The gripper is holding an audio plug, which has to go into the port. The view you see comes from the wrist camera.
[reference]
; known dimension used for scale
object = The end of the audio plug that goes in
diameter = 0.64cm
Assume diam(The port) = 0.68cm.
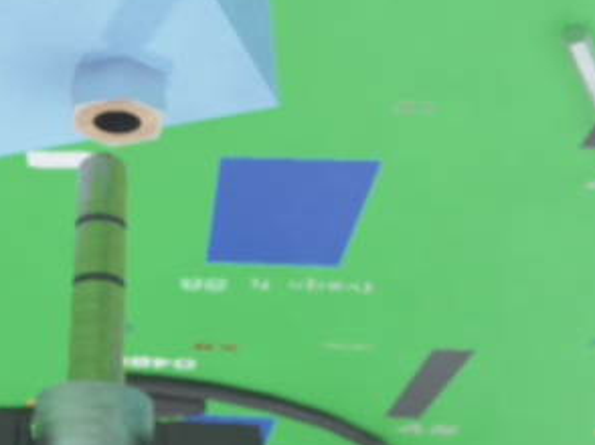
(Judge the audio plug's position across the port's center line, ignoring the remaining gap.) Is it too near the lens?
Yes

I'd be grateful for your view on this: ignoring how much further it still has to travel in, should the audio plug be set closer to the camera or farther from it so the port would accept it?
farther

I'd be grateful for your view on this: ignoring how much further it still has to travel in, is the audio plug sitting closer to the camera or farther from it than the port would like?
closer

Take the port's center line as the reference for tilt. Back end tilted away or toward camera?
toward

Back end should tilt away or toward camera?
away

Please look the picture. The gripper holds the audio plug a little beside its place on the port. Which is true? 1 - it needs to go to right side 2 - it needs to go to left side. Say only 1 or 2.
1

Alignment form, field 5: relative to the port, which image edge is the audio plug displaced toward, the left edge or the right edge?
Left edge

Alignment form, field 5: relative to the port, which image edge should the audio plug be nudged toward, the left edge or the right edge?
Right edge
